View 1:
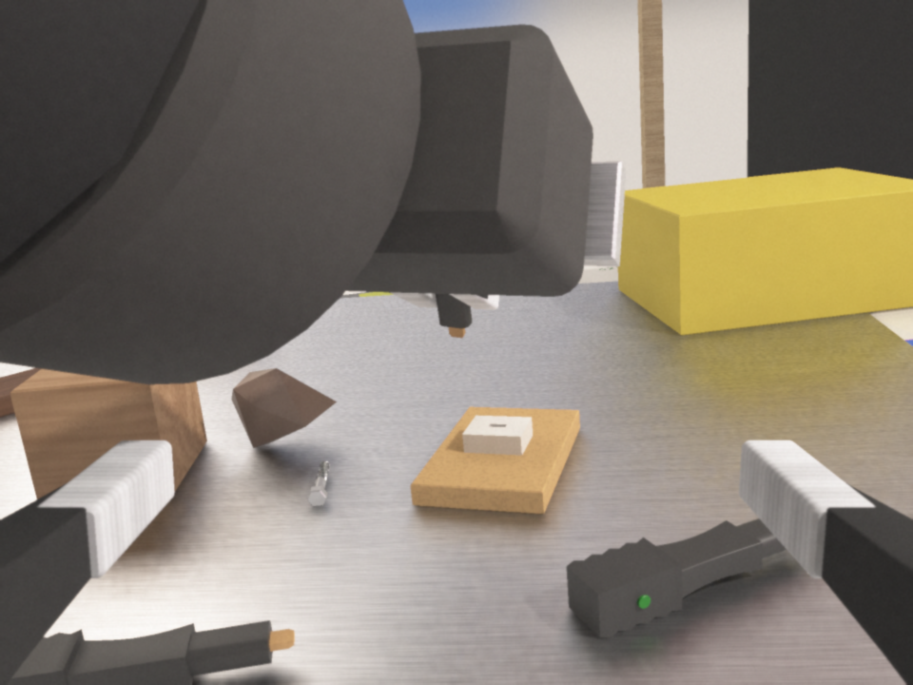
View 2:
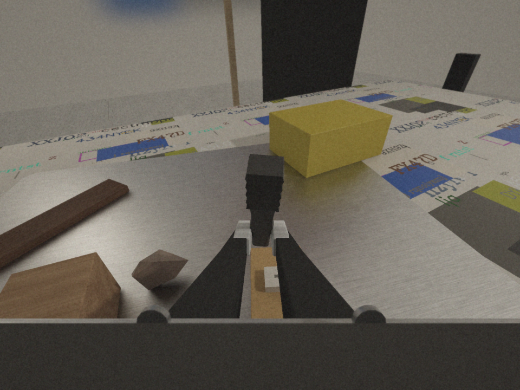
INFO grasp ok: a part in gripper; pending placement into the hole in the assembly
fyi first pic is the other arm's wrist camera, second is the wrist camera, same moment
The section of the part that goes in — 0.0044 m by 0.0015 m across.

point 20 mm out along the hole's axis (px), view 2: x=279, y=254
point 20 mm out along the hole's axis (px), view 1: x=492, y=358
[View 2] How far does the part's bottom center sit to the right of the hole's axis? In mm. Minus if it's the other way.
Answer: -10.1
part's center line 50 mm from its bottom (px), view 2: x=264, y=184
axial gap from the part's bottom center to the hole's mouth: 25.6 mm
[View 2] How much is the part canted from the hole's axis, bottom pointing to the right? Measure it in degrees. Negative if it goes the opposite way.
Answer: -3.8
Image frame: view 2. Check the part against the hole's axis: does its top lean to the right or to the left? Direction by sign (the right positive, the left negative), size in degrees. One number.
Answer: +3.8
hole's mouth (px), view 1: x=497, y=425
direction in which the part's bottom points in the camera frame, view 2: [-0.03, 0.62, 0.78]
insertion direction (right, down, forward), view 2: [0.03, 0.80, 0.59]
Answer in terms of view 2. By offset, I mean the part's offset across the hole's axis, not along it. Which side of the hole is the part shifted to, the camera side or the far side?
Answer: The far side, 1.3 mm.
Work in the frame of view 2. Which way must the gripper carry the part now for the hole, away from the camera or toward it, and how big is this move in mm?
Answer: Toward the camera, 1.3 mm.
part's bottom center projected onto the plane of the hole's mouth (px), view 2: x=261, y=274
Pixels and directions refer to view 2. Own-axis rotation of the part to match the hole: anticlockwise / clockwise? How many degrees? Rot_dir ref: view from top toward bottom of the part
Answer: Unclear from this view: somewhere between 12.0° clockwise and 19.0° anticlockwise. I'd look again from closer, or from another side.
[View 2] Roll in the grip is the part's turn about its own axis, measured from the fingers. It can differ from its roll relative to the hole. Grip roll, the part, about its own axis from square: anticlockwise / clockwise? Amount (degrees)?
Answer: Unclear from this view: somewhere between 26.0° clockwise and 5.0° anticlockwise. I'd look again from closer, or from another side.
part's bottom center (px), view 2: x=260, y=245
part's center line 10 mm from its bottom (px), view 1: x=453, y=305
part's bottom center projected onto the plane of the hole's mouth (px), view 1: x=465, y=421
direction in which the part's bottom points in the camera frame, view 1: [0.11, 0.84, 0.53]
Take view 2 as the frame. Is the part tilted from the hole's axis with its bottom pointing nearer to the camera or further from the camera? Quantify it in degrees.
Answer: further, 14.9°
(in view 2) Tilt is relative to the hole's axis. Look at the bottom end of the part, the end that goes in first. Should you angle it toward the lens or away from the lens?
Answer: toward
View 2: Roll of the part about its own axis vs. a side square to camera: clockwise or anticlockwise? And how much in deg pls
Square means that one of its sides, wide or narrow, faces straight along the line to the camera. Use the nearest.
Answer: Unclear from this view: probably between 17.0° clockwise and 20.0° anticlockwise. I'd look again from closer, or from another side.
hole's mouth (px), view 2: x=278, y=276
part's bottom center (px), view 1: x=457, y=336
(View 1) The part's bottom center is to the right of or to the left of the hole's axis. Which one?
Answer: left
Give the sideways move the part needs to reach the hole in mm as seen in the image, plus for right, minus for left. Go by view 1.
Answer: +9.0 mm
